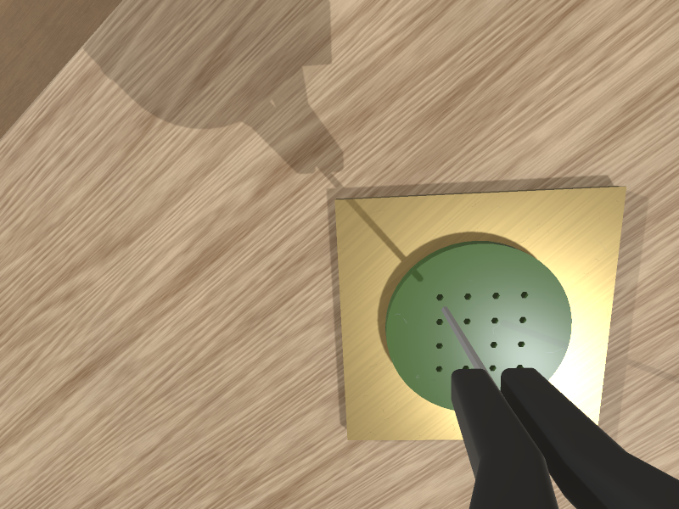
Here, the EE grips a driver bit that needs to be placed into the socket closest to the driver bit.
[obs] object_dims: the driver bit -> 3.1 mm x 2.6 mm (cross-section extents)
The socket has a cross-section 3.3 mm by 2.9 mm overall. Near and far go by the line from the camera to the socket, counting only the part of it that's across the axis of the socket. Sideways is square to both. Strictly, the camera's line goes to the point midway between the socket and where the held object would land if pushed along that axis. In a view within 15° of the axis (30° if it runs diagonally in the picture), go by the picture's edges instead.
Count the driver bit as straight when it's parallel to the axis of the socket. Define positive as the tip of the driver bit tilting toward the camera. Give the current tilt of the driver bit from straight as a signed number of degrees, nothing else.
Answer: -3

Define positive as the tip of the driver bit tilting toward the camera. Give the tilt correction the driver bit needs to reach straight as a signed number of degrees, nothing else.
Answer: 3

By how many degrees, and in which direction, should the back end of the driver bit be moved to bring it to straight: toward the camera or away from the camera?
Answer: 3°, away from the camera

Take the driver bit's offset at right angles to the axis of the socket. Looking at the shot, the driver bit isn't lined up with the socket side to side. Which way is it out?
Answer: Left

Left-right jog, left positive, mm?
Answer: -0.9 mm

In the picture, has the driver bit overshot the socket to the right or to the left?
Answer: It has overshot to the left.
